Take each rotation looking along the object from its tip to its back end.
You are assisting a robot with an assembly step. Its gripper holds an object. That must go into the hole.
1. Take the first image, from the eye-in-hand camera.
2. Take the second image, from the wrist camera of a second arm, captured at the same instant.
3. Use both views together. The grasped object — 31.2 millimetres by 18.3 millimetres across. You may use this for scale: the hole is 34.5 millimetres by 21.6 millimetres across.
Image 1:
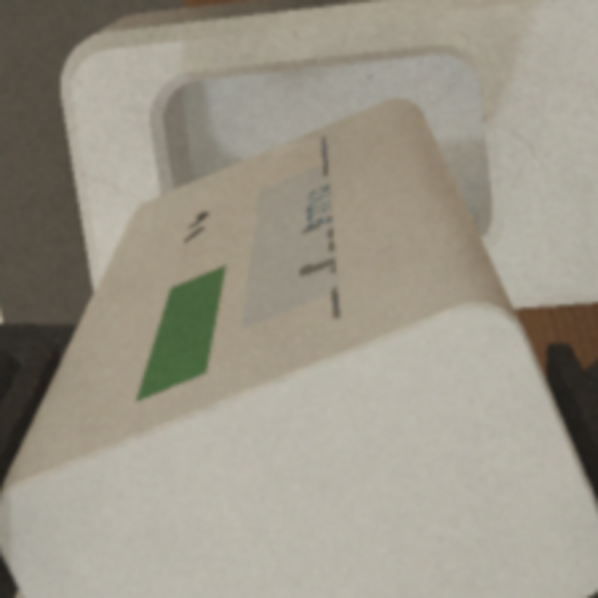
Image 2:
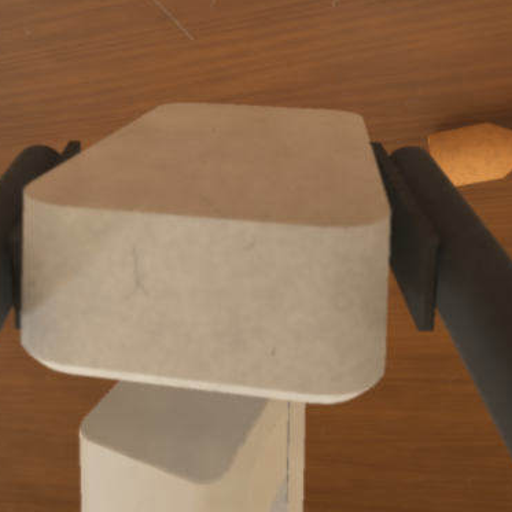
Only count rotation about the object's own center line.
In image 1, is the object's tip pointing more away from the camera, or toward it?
Away

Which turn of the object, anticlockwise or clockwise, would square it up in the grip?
Anticlockwise
